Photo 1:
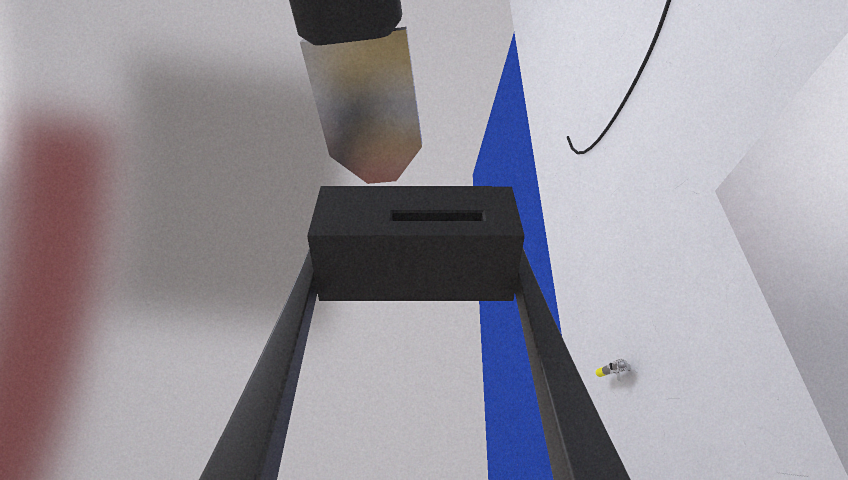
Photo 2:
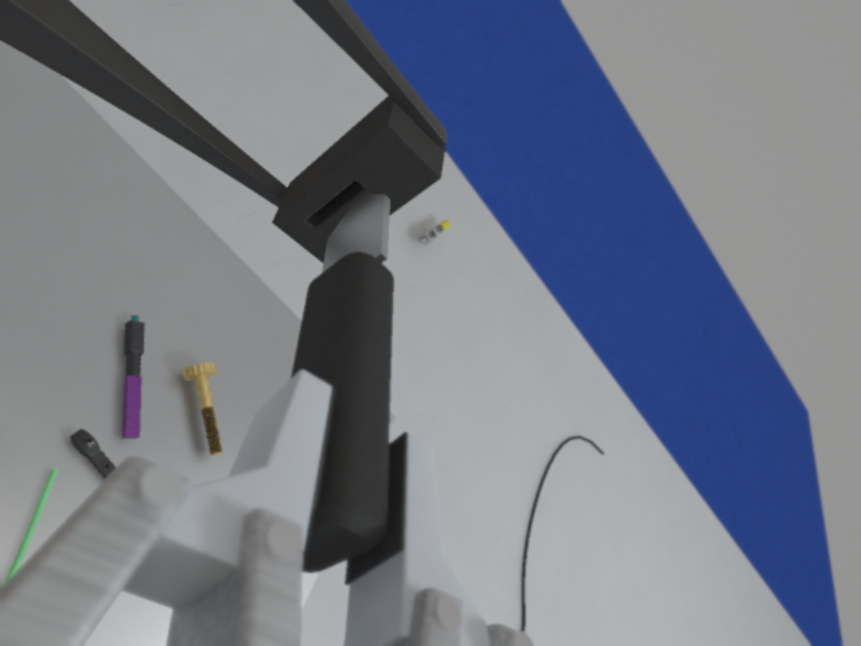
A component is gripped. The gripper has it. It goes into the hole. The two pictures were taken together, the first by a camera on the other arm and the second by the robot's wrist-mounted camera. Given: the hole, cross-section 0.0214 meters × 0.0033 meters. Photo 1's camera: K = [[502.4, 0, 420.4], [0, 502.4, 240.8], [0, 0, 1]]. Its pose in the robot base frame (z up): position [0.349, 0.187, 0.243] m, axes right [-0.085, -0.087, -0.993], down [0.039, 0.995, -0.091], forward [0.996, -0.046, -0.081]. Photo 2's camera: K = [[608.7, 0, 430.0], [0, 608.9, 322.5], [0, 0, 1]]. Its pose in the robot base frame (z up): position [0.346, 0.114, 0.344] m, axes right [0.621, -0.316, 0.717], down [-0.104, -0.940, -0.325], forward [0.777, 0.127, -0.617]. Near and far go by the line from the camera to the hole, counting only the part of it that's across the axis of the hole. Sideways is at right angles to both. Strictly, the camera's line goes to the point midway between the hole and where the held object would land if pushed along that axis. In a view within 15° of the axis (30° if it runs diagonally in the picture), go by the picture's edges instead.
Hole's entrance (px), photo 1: (437, 215)
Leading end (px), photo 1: (382, 181)
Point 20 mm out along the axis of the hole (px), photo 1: (439, 138)
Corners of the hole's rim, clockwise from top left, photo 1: (392, 211), (482, 211), (483, 219), (391, 219)
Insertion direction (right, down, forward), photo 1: [0.00, 0.77, 0.64]
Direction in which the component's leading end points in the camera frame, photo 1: [0.12, 0.79, 0.60]
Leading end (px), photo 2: (360, 202)
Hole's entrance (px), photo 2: (334, 205)
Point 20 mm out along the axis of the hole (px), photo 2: (318, 251)
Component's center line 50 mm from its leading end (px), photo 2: (345, 337)
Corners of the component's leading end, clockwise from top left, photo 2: (349, 208), (367, 194), (370, 196), (352, 210)
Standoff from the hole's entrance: 9.1 mm
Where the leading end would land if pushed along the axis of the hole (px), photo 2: (365, 182)
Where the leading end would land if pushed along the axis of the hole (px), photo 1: (383, 213)
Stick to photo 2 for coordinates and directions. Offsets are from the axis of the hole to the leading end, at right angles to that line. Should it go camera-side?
No.
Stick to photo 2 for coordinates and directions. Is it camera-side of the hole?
Yes.
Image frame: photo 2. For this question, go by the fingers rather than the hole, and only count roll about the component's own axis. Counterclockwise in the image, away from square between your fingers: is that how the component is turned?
No
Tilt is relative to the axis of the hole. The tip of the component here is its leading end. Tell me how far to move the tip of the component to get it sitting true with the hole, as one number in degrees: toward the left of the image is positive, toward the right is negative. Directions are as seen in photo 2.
-5°
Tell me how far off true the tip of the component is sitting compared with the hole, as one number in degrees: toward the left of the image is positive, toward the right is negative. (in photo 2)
5°
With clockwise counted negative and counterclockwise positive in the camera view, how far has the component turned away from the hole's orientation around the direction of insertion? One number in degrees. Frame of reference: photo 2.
-2°
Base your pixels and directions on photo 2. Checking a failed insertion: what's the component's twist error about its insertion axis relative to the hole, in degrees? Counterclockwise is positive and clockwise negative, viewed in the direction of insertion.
-2°
